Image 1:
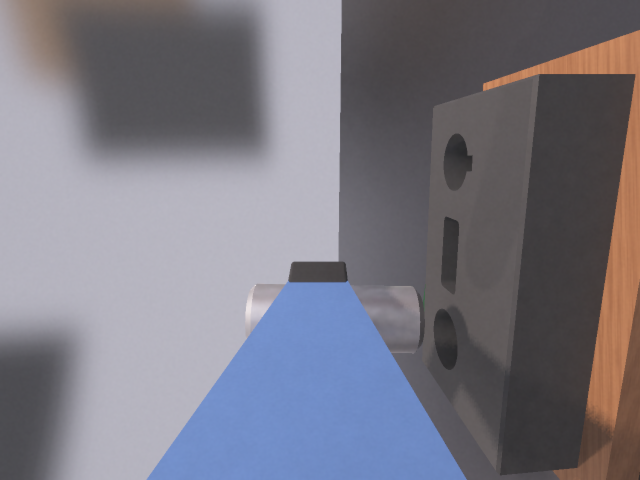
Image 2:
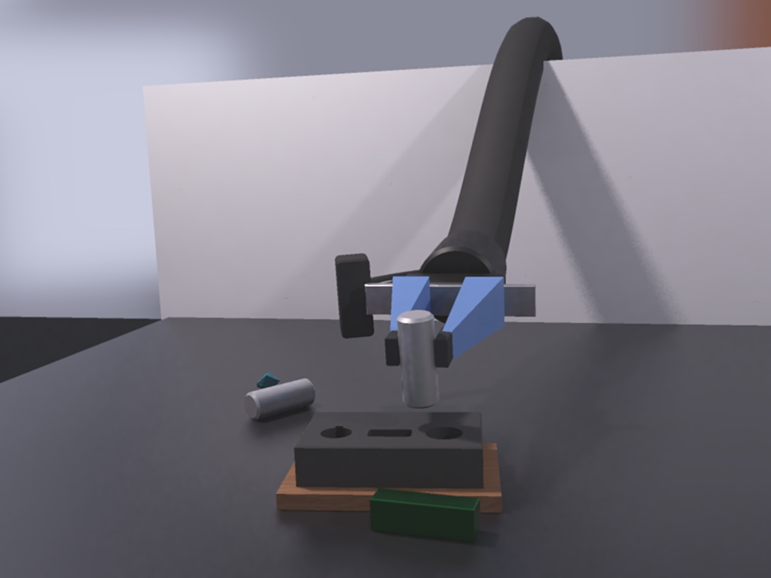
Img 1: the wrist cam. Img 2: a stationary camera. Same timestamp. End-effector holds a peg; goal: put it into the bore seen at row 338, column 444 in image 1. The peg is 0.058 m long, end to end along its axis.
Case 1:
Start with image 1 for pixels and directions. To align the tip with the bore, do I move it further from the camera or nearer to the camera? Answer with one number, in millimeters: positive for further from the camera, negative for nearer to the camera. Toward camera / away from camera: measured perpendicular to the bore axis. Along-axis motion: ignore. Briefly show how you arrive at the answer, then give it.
Image 1: tip at (417, 319), bore at (444, 338)
Image 2: tip at (421, 402), bore at (444, 433)
Let g be the gap along the axis, d the offset away from image 1's camera, and s the offset downward in image 1
s ≈ -7.5 mm
In image 1 it looks 8.1 mm out along the axis: 0.93 g + 0.36 d + 0.01 s = 8.1
In image 2 it looks 19.0 mm out along the axis: 0.94 g - 0.3 d + 0.14 s = 19.0
Solving: g = 15.7 mm, d = -17.8 mm
So: 17.8
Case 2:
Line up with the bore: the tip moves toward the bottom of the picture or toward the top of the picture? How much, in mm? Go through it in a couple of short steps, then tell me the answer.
Tip at (417, 319), bore at (444, 338)
Gap along the axis ≈ 15.6 mm
Pushed straight in, it lands at (460, 316)
Its miss has a component of 20.9 px toward the top of the picture
Scale that way ≈ 2.79 px/mm
Offset = 20.9 / 2.79 = 7.5 mm
So: 7.5 mm down
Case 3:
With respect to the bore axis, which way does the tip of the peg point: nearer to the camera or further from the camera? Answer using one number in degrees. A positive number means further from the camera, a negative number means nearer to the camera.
-4
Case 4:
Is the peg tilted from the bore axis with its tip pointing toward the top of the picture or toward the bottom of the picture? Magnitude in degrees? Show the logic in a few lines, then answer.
Tip at (417, 319)
50 mm back along its center line: (273, 316)
If it were straight, that would be at (272, 327)
The difference has a component of 10.8 px toward the top of the picture
At about 2.99 px/mm, that's 10.8 / 2.99 = 3.6 mm
Its back end leans asin(3.6 / 50) = 4° that way, so its tip points toward the bottom of the picture
So: 4° down
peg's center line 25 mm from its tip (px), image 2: (418, 365)
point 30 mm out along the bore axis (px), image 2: (443, 386)
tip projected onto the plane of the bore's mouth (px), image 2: (421, 426)
